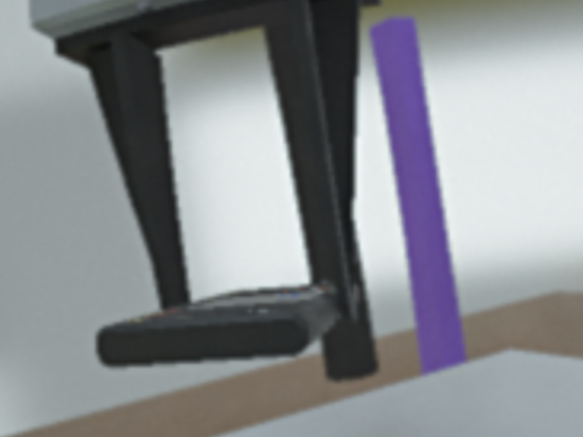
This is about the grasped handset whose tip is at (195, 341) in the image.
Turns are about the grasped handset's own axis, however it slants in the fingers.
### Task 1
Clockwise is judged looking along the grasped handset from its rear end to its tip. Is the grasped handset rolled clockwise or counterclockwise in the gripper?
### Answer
Counterclockwise
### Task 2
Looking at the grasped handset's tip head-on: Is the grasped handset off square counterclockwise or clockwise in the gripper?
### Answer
Clockwise
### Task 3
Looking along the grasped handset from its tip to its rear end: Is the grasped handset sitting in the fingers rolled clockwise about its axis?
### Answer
Yes
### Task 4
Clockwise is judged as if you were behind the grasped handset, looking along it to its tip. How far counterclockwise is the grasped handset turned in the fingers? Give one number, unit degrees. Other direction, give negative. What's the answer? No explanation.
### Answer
+5
